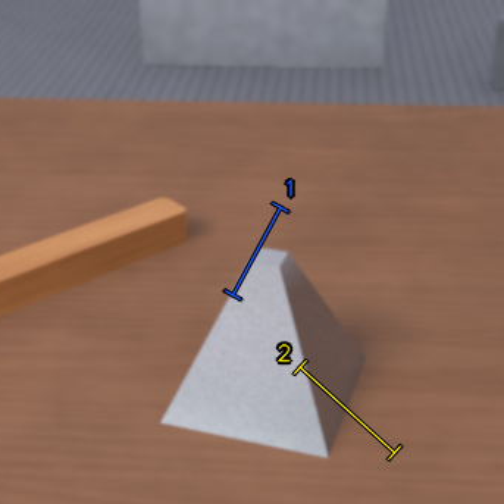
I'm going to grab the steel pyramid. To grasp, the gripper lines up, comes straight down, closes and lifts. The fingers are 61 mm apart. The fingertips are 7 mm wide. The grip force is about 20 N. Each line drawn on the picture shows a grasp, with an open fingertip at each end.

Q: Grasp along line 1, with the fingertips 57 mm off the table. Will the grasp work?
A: No
